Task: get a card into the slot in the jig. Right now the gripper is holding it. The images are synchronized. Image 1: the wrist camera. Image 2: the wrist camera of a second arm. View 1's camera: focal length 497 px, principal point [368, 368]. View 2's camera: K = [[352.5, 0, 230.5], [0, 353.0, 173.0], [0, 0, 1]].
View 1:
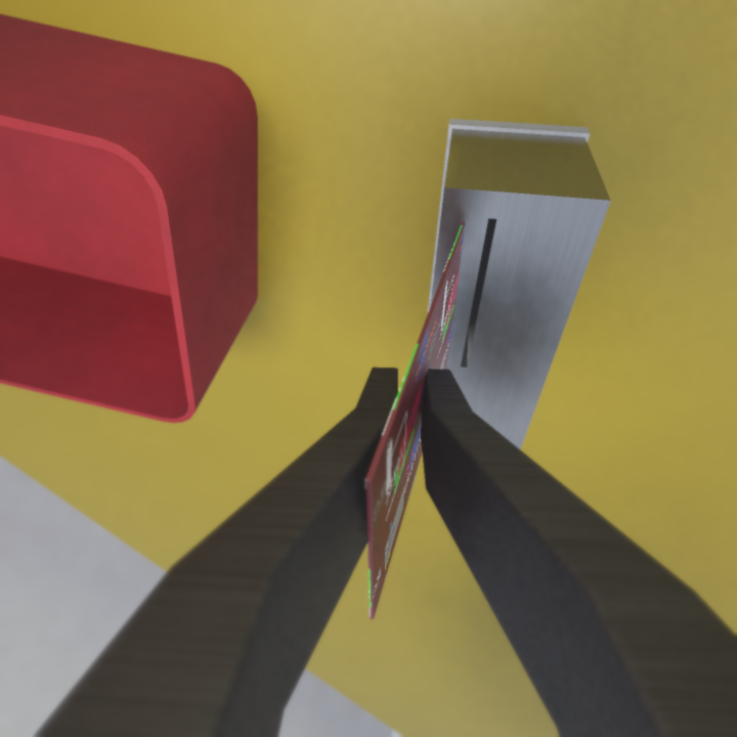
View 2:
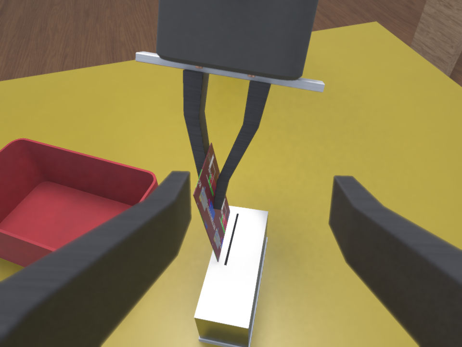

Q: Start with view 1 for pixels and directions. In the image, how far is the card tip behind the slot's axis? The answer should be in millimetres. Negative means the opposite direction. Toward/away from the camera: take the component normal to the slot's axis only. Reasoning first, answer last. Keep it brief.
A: View 1: leading end at [453, 303], slot at [476, 302]
View 2: leading end at [224, 235], slot at [231, 237]
Let g be the gap along the axis, d the offset away from view 1's camera, and s the offset to the right in view 1
s ≈ -6.9 mm
In view 1 it looks 0.3 mm out along the axis: 0.58 g + 0.81 d + 0.03 s = 0.3
In view 2 it looks 2.4 mm out along the axis: 0.55 g - 0.83 d - 0.13 s = 2.4
Solving: g = 1.8 mm, d = -0.6 mm
So: -0.6

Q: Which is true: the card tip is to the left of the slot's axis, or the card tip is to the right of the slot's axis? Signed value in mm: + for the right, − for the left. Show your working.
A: Leading end at [453, 303], slot at [476, 302]
Gap along the axis ≈ 1.8 mm
Pushed straight in, it lands at [453, 300]
Its miss has a component of 22.7 px to the left
Scale that way ≈ 3.3 px/mm
Offset = 22.7 / 3.3 = 6.9 mm
So: -6.9

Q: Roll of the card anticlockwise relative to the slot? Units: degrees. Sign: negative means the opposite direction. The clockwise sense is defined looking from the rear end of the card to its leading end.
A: 1

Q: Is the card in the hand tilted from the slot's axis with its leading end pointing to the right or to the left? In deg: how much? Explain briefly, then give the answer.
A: Leading end at [453, 303]
50 mm back along its center line: [415, 422]
If it were straight, that would be at [444, 429]
The difference has a component of 28.9 px to the left
At about 4.27 px/mm, that's 28.9 / 4.27 = 6.8 mm
Its rear end leans asin(6.8 / 50) = 8° that way, so its leading end points to the right
So: Right, 8°

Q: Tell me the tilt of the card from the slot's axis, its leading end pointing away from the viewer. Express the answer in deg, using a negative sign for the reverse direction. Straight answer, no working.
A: 1

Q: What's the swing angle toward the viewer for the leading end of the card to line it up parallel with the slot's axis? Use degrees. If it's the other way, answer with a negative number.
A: 1
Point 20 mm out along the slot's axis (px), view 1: [475, 344]
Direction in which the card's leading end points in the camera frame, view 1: [0.30, -0.66, 0.69]
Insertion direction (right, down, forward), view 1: [0.17, -0.68, 0.71]
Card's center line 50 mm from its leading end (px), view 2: [213, 199]
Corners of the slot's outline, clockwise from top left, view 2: [236, 213], [239, 213], [226, 265], [224, 264]
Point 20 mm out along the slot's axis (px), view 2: [231, 224]
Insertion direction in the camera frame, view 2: [0.03, 0.69, 0.73]
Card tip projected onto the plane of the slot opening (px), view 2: [224, 236]
